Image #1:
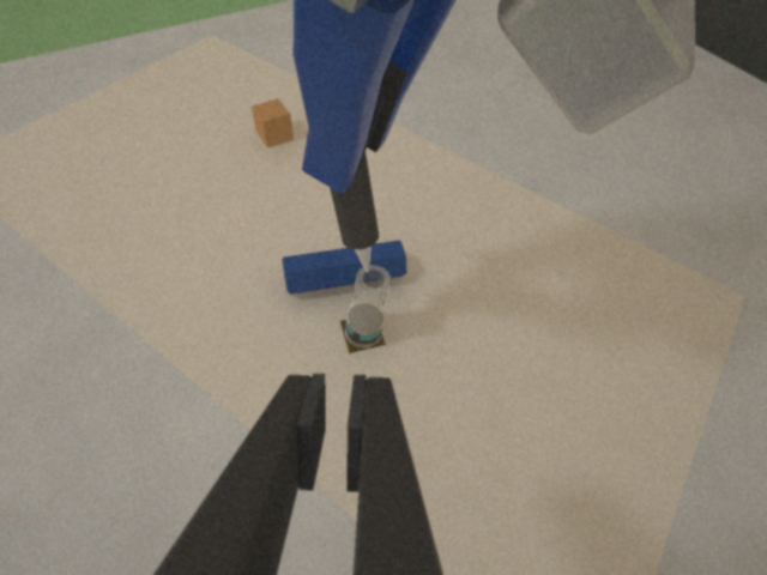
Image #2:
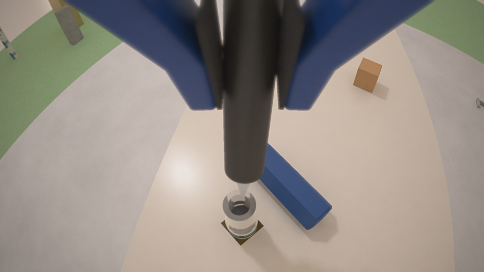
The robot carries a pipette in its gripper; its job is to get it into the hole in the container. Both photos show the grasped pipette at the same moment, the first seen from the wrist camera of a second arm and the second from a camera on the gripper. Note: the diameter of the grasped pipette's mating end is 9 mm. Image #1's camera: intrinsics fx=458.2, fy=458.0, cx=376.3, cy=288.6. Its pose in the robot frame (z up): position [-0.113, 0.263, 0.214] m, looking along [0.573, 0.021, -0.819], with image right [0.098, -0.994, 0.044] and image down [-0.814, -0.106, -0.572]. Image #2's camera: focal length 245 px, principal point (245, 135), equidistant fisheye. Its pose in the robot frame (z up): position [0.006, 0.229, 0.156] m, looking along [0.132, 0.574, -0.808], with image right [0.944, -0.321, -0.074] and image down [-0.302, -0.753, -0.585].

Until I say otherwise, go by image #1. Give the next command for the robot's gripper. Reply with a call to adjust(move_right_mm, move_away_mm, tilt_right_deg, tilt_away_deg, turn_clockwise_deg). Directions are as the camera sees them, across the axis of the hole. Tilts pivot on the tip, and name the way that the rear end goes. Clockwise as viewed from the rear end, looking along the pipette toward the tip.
adjust(3.5, -2.7, 16, -9, 0)
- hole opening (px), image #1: (373, 278)
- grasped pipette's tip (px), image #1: (367, 270)
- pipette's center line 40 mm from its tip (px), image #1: (352, 194)
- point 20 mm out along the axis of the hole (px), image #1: (379, 249)
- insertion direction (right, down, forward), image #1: [-0.13, 0.59, 0.80]
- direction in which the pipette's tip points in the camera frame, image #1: [0.14, 0.72, 0.68]
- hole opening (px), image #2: (239, 204)
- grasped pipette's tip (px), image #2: (242, 195)
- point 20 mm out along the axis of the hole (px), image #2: (237, 190)
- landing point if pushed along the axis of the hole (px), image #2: (242, 196)
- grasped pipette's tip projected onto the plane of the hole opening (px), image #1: (367, 272)
